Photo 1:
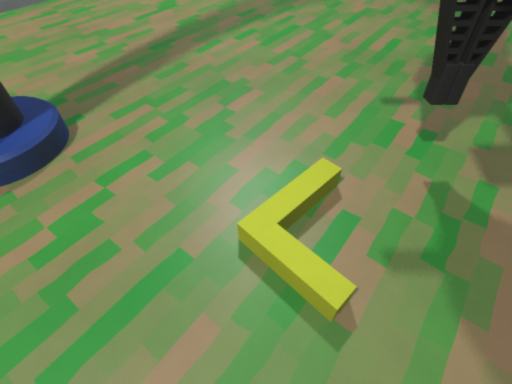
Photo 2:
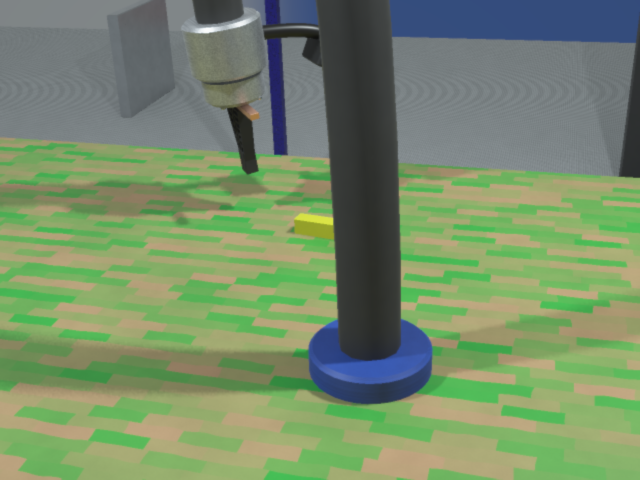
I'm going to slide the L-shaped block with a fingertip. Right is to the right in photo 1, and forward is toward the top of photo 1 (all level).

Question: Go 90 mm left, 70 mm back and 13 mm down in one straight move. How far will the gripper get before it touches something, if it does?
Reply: All the way
